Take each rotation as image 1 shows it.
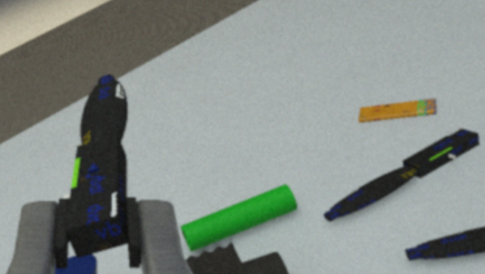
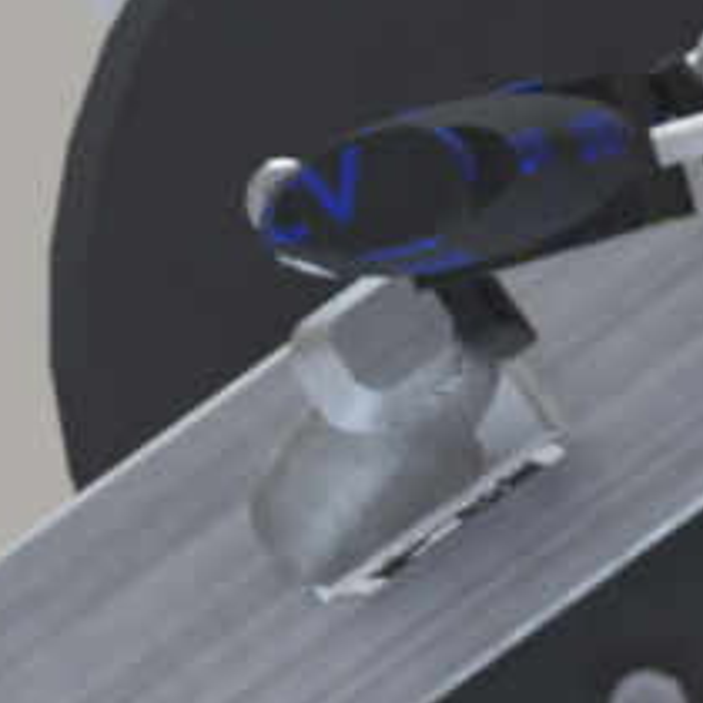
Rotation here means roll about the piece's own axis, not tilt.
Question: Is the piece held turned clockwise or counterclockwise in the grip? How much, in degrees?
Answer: Counterclockwise, 20°
